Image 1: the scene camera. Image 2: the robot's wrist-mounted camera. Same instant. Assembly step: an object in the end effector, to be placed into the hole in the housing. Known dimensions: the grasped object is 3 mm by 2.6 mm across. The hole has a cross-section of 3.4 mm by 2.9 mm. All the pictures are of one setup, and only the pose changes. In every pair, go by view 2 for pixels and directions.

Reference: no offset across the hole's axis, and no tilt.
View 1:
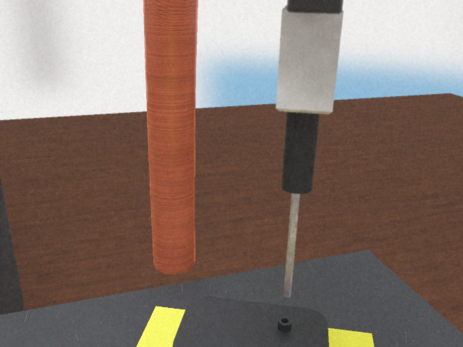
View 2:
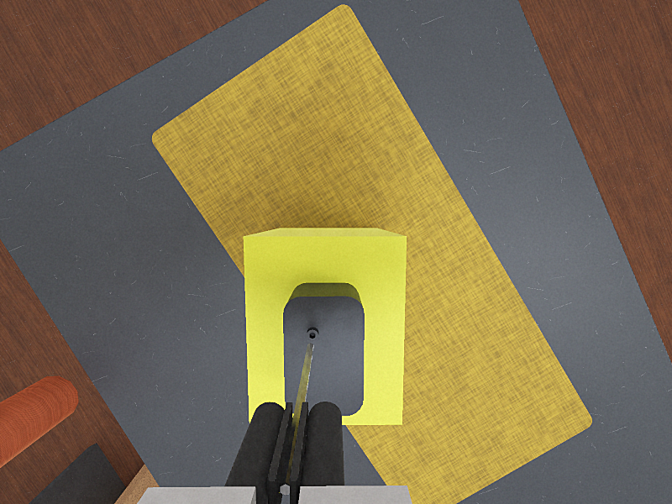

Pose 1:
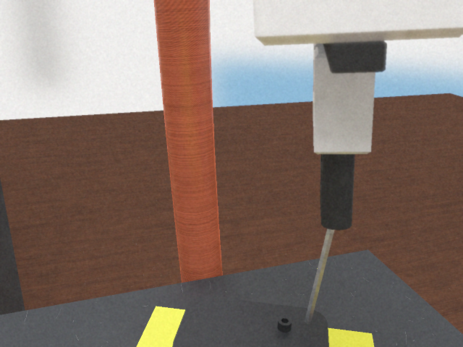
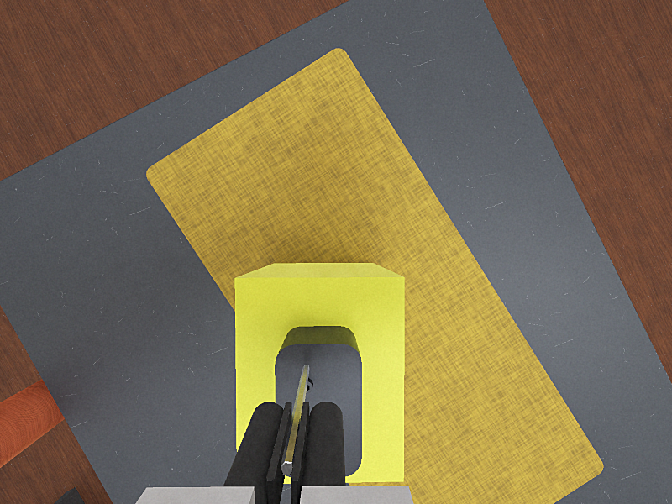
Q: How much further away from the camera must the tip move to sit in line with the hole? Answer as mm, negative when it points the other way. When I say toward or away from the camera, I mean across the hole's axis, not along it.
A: 9

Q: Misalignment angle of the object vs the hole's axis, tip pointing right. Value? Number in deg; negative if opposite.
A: 0

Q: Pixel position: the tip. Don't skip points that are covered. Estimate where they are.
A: (306, 367)

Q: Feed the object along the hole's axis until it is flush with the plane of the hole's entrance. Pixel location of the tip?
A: (306, 367)

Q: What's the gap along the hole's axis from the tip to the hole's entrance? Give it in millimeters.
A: 1 mm

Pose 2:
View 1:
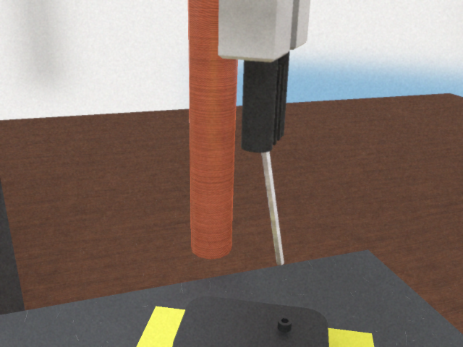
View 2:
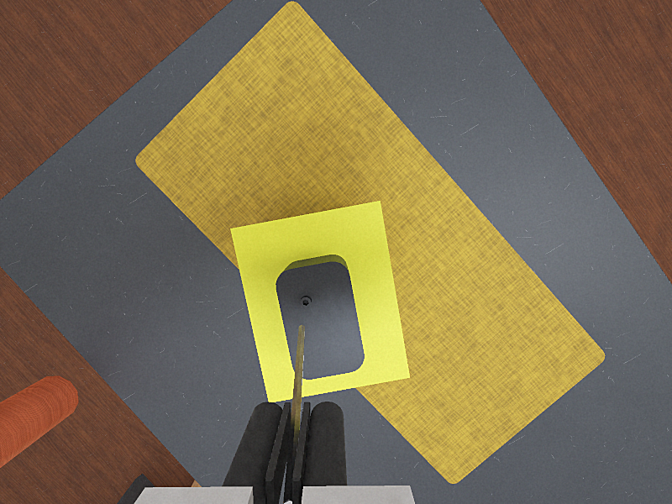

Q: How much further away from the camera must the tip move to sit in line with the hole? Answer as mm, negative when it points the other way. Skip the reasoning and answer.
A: -3

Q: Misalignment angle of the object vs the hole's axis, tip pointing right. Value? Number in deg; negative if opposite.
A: -6

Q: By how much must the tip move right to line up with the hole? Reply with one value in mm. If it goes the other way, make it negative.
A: -2

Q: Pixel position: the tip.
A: (301, 327)

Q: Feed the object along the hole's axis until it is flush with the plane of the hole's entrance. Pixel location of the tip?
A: (307, 309)

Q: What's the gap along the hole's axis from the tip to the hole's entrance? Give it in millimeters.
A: 28 mm
